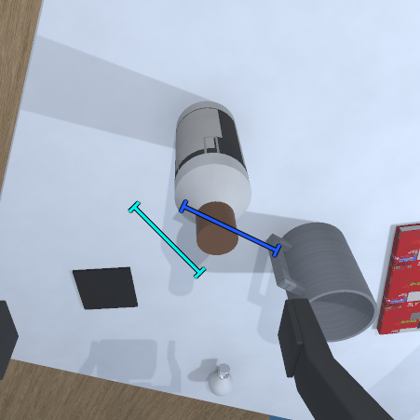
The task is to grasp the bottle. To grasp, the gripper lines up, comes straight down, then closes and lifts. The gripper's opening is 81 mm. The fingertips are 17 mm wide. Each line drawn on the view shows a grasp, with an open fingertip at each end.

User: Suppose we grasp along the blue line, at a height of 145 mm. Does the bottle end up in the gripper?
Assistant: Yes.
